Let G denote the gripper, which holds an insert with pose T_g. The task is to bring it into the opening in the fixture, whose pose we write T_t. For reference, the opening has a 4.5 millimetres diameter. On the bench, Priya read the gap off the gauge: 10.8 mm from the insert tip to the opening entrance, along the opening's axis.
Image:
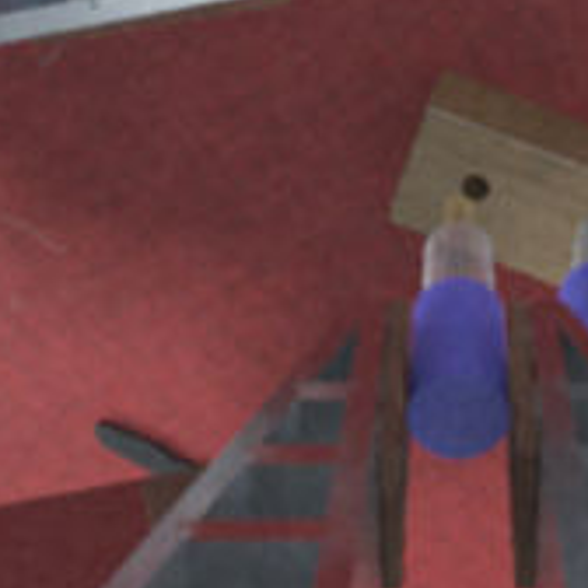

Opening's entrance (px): (475, 188)
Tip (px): (458, 208)
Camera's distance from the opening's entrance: 20.0 cm
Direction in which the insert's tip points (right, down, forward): [0.00, -0.54, 0.84]
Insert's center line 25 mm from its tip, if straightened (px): (431, 290)
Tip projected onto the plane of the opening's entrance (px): (468, 178)

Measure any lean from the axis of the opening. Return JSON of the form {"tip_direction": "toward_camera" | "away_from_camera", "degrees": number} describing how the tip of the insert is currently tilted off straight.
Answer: {"tip_direction": "away_from_camera", "degrees": 2.4}

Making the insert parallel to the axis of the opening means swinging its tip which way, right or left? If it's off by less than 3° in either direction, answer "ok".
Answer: Right

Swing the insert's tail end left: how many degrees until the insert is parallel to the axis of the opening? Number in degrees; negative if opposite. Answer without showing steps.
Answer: 7.5

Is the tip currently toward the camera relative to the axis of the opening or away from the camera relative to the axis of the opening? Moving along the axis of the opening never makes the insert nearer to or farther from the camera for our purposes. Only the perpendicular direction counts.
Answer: Toward

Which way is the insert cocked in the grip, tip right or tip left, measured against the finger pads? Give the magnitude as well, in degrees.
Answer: 0.0°

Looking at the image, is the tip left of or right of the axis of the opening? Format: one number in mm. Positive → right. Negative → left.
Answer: -1
